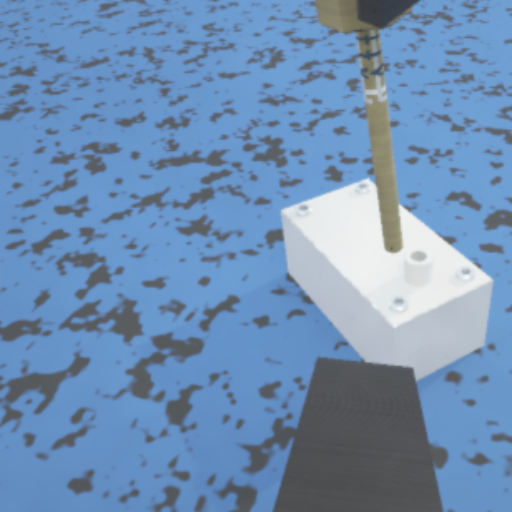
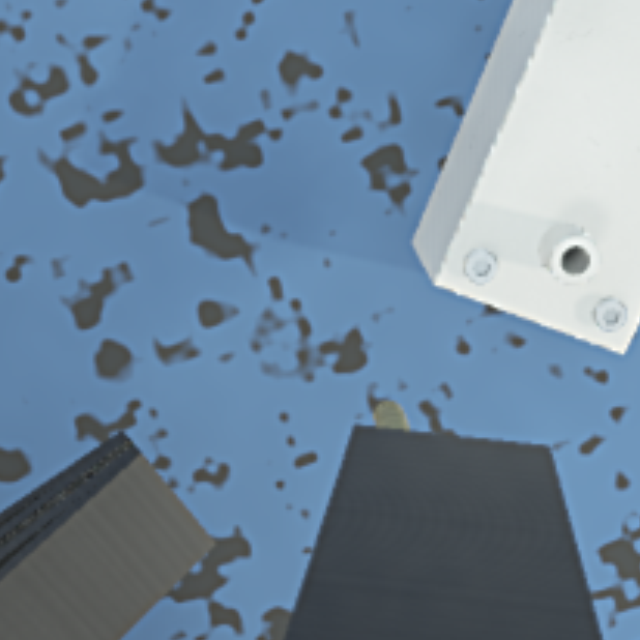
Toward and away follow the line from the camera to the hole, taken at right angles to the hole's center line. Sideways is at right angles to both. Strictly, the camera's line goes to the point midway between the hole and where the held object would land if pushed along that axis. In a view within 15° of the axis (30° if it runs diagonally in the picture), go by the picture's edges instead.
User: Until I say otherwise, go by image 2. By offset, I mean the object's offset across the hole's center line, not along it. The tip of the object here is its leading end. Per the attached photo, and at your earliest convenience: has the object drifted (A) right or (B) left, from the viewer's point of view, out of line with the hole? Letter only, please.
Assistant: B
